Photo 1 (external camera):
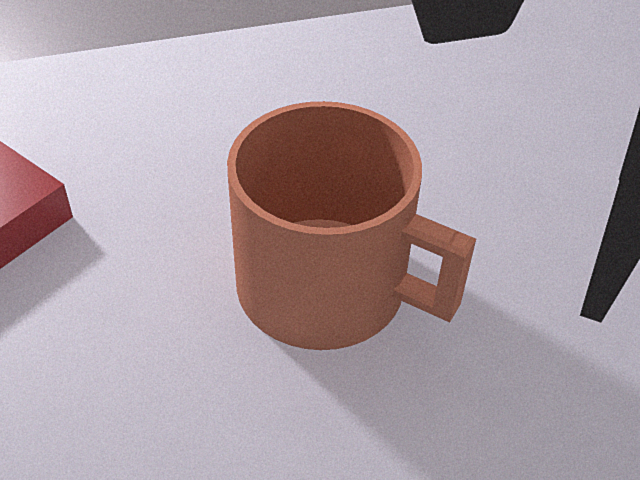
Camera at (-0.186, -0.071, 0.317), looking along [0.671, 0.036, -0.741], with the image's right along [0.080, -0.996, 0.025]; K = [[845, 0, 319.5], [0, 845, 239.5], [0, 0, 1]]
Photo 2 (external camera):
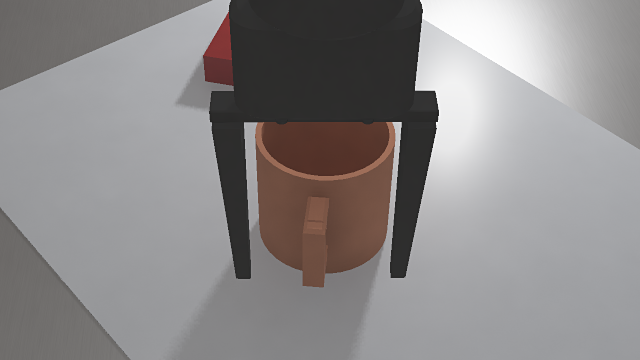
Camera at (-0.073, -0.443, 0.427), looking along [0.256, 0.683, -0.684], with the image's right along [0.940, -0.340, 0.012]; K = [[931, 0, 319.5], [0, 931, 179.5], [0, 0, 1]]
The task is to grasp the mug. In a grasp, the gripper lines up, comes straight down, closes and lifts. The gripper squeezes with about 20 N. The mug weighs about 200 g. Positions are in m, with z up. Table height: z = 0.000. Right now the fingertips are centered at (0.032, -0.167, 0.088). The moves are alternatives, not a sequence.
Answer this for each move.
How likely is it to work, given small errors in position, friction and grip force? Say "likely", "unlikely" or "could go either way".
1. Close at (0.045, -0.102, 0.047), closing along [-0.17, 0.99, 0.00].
unlikely
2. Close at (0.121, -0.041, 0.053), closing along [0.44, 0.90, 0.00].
could go either way
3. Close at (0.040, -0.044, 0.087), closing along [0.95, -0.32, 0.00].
unlikely
